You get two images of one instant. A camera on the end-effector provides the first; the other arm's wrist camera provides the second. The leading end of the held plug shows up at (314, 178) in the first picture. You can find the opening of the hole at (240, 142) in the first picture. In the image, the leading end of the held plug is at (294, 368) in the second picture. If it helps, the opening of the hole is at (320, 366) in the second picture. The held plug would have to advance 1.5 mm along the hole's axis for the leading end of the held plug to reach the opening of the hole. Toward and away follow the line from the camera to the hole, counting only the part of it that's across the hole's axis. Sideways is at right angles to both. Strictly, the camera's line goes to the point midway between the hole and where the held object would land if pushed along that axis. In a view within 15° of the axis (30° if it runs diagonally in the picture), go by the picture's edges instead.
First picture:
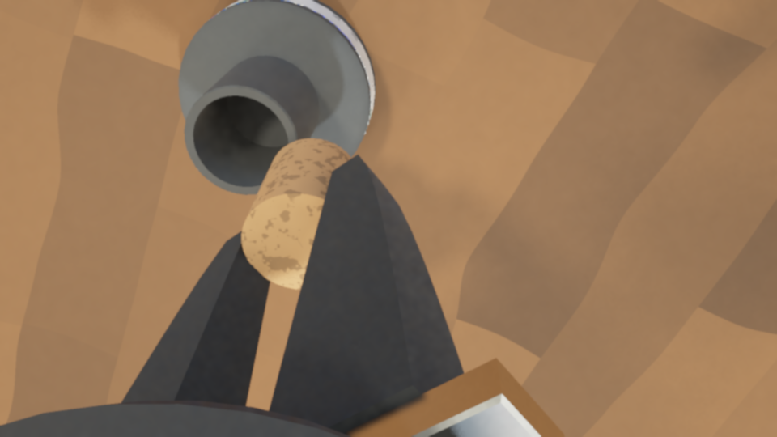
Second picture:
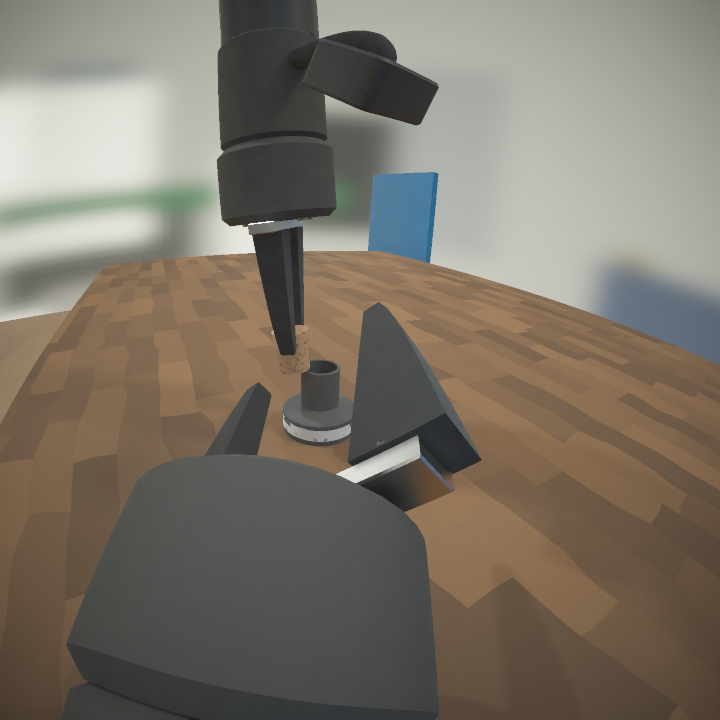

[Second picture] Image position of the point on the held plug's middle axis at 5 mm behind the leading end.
(293, 361)

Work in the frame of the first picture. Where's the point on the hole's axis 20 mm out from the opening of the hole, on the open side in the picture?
(215, 175)

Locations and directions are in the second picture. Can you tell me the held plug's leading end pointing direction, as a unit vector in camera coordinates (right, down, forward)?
[0.06, 0.93, 0.37]

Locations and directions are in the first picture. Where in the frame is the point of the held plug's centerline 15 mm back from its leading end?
(307, 210)

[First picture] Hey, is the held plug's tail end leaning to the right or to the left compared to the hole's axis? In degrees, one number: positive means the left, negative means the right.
-7

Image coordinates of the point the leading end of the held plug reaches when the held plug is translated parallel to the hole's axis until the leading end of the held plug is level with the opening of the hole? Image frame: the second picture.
(294, 370)

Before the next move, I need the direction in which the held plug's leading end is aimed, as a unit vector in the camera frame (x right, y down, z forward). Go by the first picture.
[0.02, -0.54, 0.84]

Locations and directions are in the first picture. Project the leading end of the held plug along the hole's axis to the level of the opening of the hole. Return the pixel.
(315, 175)

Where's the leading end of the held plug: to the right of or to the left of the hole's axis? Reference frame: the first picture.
right

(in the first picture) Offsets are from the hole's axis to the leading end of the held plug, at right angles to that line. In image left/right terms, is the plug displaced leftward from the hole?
No

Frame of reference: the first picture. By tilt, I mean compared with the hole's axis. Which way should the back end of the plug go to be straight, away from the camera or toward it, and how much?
Toward the camera, 3 degrees.

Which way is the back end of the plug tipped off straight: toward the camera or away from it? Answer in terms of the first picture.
The back end is tipped away from the camera.

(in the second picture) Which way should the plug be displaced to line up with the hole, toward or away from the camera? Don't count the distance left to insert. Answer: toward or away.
away

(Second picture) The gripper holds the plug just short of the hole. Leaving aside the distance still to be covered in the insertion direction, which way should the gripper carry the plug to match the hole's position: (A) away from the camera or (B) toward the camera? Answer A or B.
A

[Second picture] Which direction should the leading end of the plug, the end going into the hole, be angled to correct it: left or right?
left
